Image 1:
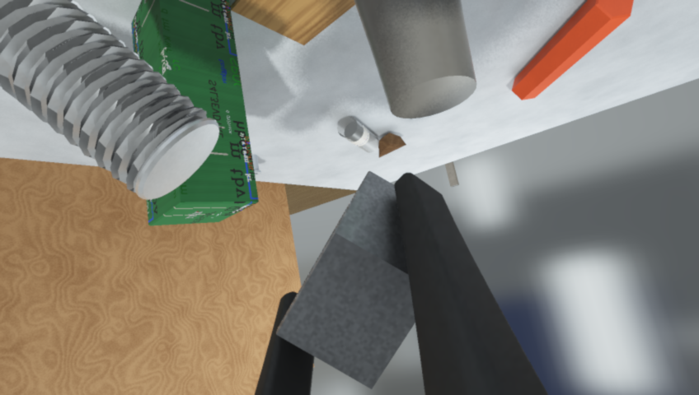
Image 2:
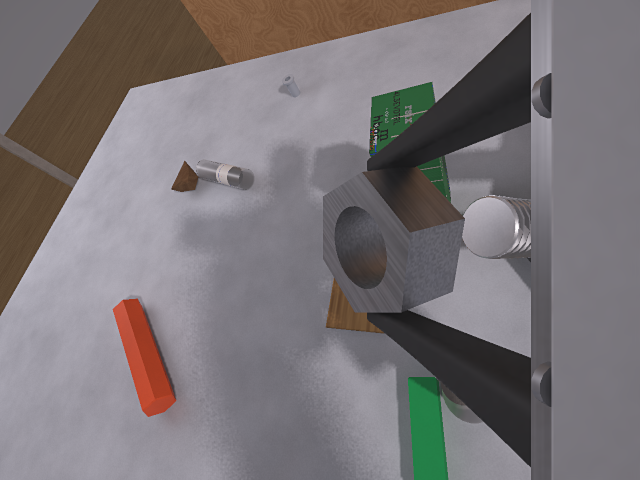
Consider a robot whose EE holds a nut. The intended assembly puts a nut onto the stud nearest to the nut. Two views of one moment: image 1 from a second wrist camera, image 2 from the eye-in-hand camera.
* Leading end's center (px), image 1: [321, 252]
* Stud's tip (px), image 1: [184, 162]
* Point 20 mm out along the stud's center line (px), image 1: [253, 219]
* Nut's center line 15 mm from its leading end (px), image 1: [376, 285]
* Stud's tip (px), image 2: [486, 227]
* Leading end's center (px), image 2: [409, 234]
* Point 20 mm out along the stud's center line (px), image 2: [449, 226]
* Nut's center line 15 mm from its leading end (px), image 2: [372, 244]
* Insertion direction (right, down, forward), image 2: [0.86, 0.00, 0.51]
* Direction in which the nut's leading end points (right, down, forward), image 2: [0.85, -0.20, 0.49]
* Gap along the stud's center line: 37 mm
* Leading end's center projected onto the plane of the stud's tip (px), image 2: [480, 235]
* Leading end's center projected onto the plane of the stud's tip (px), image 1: [195, 149]
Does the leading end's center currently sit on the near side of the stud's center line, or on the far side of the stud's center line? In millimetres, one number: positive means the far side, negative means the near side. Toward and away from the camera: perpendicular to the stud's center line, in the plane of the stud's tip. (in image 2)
2
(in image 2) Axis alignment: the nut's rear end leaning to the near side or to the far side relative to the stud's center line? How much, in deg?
1° to the far side
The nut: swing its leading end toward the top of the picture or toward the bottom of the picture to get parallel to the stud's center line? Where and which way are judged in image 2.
Down
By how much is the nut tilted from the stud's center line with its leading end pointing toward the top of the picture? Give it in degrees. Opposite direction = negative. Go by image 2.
11
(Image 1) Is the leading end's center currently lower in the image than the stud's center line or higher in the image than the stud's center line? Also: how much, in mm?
4 mm higher
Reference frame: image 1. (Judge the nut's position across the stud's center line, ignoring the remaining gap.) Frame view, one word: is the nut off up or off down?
up
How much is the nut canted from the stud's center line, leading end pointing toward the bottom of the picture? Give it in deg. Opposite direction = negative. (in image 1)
9
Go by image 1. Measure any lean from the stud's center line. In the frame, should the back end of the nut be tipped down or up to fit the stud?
down
